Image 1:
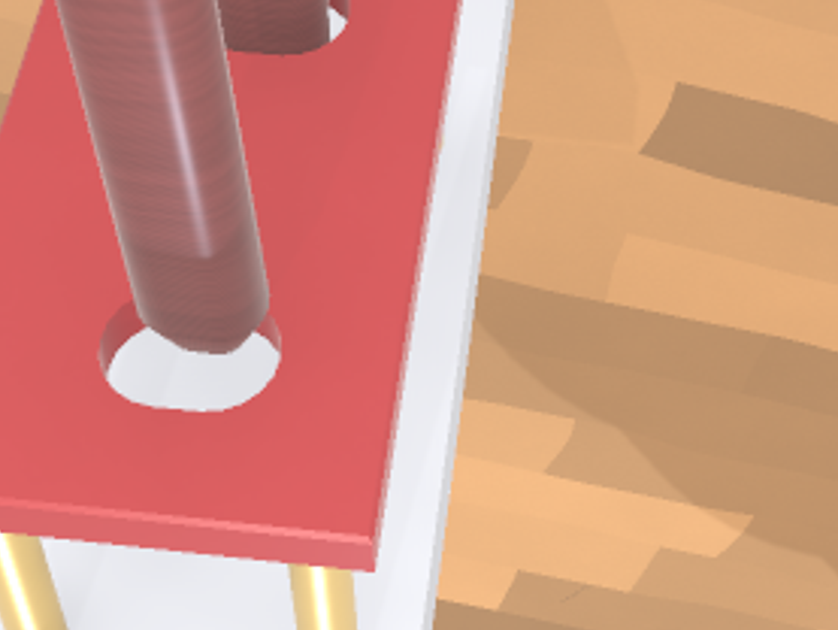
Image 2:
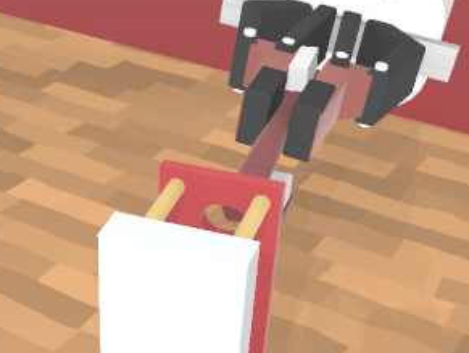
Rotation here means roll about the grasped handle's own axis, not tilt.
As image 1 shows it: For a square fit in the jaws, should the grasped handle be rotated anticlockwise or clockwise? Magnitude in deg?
9 degrees anticlockwise
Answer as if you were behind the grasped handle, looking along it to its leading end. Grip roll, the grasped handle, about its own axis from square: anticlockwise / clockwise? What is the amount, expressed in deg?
9 degrees clockwise
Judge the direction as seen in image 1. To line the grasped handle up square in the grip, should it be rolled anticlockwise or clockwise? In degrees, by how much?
9 degrees anticlockwise
